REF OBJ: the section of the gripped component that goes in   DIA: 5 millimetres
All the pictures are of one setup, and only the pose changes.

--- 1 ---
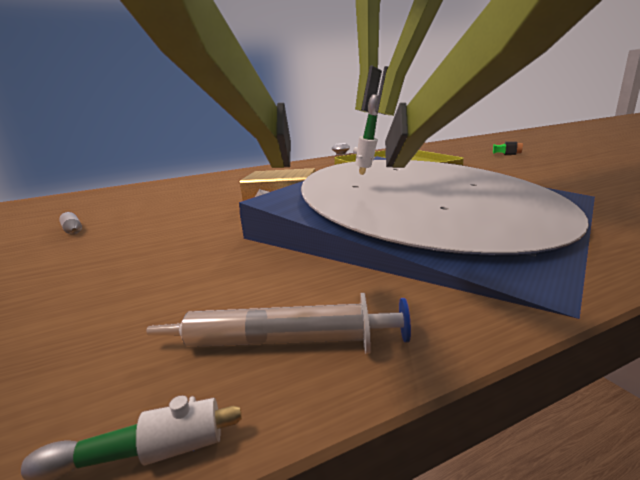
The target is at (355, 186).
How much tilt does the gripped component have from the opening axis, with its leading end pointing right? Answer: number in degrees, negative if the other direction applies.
-5
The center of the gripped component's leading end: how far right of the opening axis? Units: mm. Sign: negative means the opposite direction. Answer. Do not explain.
+4
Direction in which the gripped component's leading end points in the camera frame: [-0.12, 0.86, 0.50]

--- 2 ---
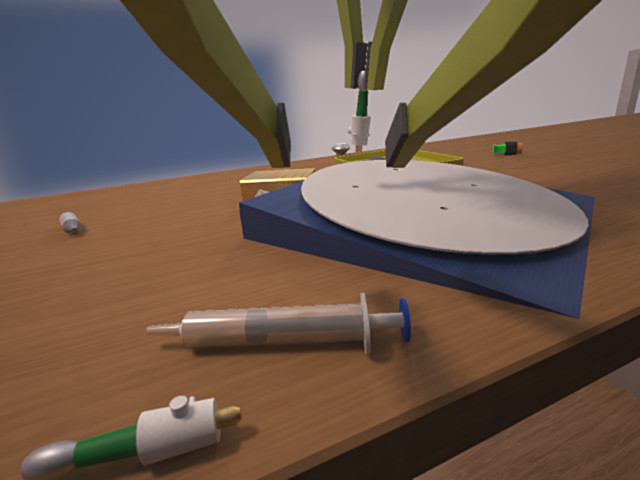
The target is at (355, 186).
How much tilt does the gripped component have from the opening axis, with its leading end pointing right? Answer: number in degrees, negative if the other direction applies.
0
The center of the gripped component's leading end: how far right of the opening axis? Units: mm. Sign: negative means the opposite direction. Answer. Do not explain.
0
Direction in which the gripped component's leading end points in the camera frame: [-0.03, 0.90, 0.44]

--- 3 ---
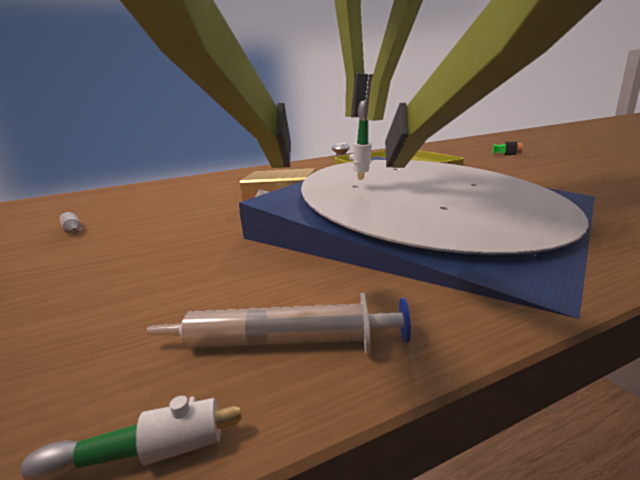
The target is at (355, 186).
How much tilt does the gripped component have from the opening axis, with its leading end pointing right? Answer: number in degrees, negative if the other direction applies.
+2
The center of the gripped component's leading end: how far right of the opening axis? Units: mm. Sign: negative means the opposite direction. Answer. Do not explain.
+3
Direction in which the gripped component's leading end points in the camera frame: [0.00, 0.89, 0.45]

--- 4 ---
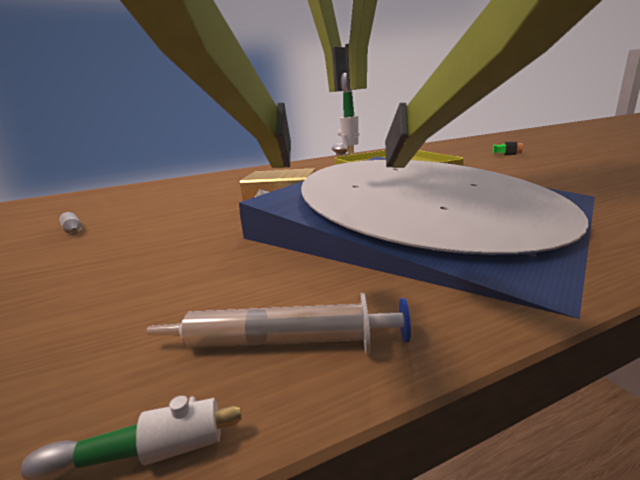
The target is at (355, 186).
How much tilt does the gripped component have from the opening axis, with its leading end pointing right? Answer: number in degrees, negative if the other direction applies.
+7
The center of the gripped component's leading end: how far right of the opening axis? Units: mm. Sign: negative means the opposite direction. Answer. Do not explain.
-5
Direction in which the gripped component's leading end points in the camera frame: [0.09, 0.92, 0.37]

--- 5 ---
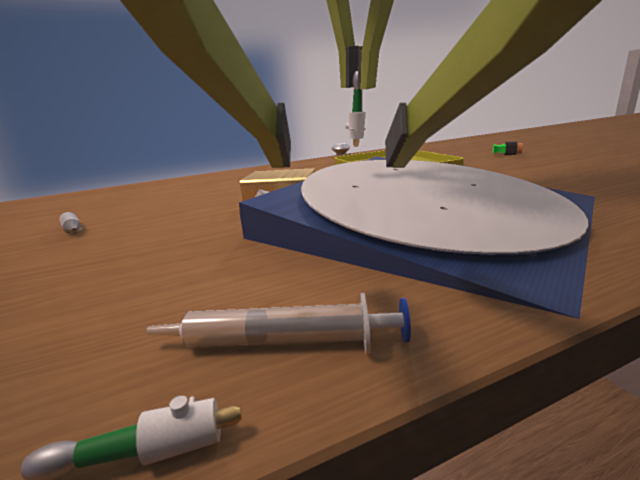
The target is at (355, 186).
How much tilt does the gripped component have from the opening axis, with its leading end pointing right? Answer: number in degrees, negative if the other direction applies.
+2
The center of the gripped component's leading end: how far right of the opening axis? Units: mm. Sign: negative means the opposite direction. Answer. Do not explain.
-2
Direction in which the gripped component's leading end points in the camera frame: [0.01, 0.91, 0.41]

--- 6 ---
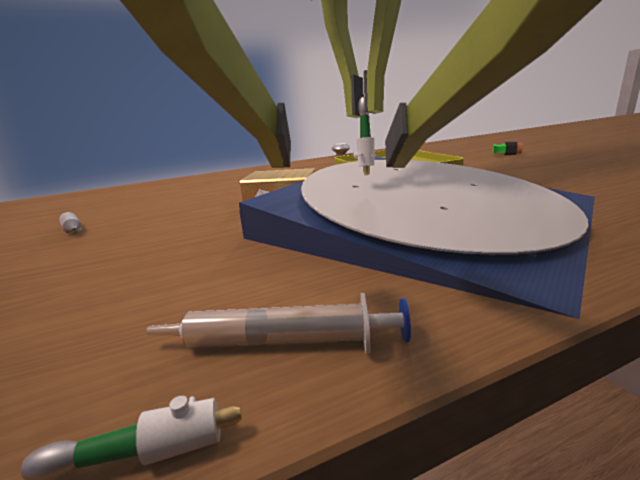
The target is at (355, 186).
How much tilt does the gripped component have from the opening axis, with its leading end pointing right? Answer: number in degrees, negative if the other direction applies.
+7
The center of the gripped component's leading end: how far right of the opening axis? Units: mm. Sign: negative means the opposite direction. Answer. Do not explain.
+7
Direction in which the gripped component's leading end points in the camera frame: [0.05, 0.99, 0.12]

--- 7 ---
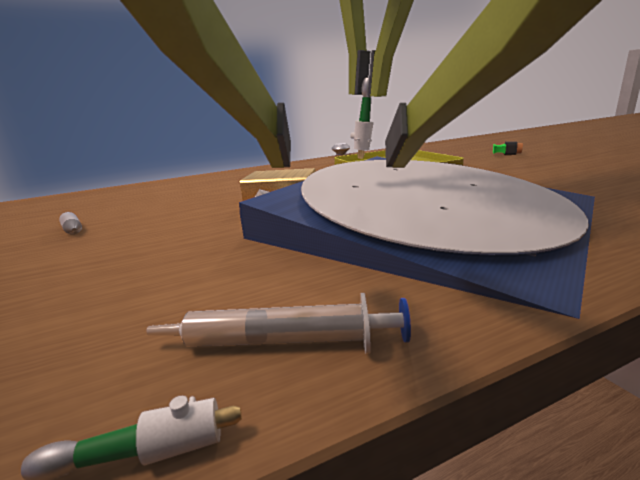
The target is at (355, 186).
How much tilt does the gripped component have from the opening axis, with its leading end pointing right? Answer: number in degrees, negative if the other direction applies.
-1
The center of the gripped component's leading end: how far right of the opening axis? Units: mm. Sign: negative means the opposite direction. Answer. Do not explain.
+2
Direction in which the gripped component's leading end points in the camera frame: [-0.06, 0.92, 0.40]

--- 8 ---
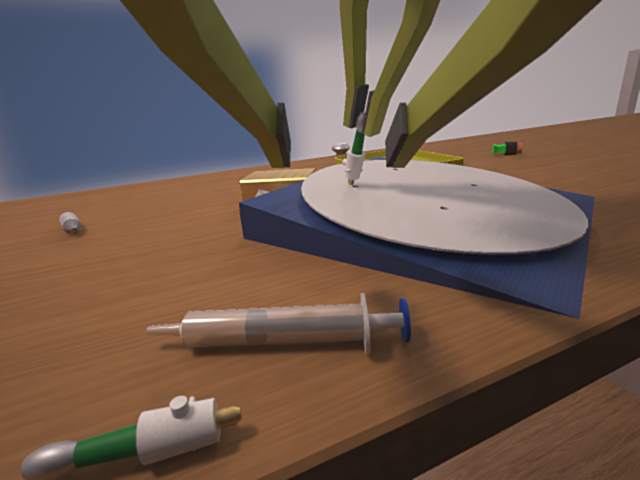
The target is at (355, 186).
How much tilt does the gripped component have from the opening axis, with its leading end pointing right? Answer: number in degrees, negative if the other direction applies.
-6
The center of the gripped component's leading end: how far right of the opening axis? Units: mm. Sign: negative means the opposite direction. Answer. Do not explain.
-4
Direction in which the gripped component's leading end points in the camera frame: [-0.12, 0.77, 0.62]
